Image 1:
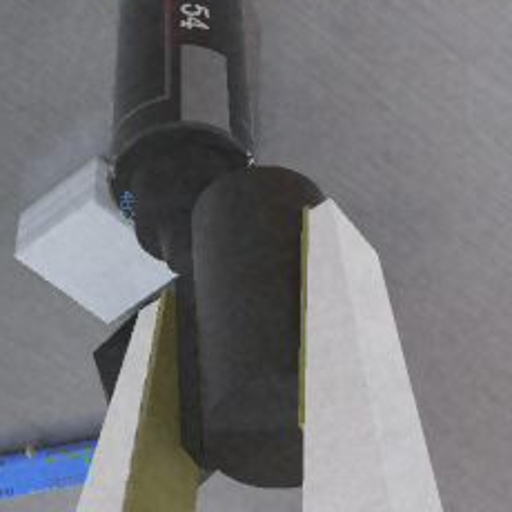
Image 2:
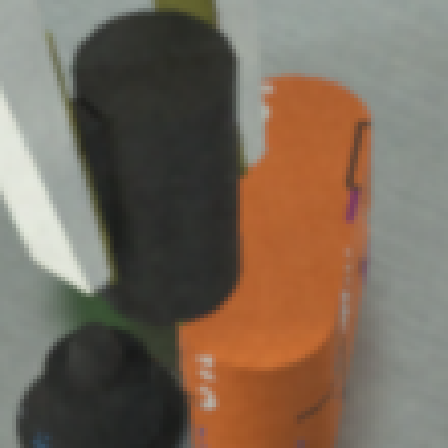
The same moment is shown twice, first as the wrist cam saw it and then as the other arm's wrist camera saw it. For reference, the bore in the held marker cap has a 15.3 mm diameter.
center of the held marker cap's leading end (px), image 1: x=260, y=218
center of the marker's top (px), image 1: x=183, y=262
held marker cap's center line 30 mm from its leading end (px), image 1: x=283, y=413
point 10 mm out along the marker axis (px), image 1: x=184, y=323
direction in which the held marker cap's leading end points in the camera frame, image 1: [-0.07, -0.49, 0.87]
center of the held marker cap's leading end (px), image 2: x=167, y=269
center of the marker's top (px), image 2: x=92, y=335
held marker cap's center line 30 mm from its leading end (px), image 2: x=156, y=82
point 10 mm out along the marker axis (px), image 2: x=84, y=279
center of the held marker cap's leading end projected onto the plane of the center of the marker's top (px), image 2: x=167, y=271
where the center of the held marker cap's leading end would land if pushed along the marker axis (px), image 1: x=259, y=215

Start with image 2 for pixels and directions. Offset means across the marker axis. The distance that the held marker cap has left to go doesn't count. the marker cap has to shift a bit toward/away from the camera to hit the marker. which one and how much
toward, 8 mm

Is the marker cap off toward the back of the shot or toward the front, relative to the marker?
Toward the back

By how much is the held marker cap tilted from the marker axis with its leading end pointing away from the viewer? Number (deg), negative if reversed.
-1

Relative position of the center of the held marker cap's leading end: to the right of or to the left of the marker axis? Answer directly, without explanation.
right

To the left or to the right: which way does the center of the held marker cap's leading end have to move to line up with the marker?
left

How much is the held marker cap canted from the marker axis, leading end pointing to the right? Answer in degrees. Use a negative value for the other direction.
-1
